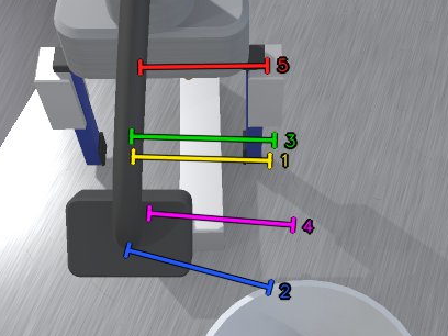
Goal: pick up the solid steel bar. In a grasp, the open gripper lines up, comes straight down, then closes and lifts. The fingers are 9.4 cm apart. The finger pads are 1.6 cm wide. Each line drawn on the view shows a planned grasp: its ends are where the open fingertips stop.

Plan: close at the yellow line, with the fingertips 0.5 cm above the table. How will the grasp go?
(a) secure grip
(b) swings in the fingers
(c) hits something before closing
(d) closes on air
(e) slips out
a
